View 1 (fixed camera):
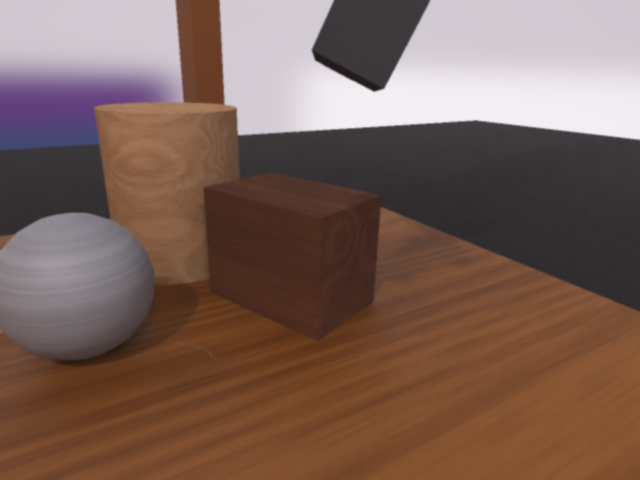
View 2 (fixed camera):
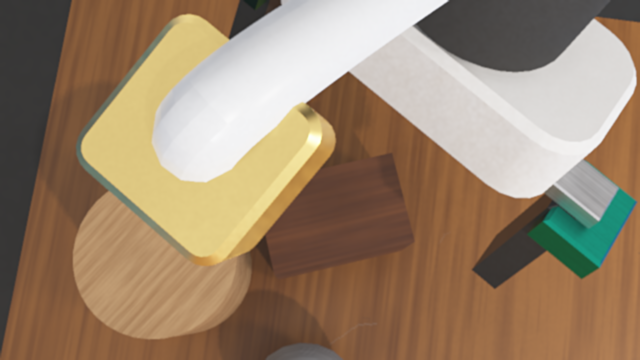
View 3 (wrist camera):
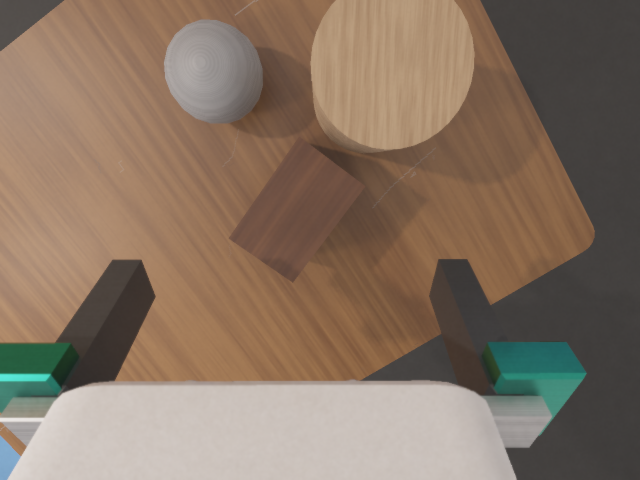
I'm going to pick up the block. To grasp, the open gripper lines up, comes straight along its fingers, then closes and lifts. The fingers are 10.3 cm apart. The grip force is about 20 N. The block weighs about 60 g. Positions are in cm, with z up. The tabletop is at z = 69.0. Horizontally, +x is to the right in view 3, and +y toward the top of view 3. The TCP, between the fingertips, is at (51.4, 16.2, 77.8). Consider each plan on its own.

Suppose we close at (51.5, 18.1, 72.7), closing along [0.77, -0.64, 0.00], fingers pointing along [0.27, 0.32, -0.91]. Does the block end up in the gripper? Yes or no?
Yes

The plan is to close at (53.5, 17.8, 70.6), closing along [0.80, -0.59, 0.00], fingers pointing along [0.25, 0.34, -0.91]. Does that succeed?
Yes

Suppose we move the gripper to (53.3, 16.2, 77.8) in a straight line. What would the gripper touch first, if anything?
Nothing

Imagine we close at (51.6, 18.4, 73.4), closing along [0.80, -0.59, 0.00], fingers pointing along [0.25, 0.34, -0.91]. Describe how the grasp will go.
It's held firmly, and lifts cleanly.

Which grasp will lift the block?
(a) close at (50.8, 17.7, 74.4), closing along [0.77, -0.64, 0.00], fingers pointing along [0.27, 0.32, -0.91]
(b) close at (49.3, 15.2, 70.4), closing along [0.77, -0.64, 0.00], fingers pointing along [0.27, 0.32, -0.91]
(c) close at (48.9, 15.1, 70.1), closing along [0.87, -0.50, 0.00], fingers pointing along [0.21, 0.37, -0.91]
(b)

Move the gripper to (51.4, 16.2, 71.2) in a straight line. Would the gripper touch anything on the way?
No.

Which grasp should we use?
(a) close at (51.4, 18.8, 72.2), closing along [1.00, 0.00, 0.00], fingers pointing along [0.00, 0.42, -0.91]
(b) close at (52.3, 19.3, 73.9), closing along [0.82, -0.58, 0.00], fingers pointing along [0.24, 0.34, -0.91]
(a)

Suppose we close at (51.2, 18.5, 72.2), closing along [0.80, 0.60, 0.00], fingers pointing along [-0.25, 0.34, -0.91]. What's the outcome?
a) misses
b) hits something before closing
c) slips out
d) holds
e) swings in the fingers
b

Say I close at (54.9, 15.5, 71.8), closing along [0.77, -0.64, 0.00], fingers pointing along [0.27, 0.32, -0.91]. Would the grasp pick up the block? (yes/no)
no

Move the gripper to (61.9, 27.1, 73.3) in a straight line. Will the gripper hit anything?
Yes.
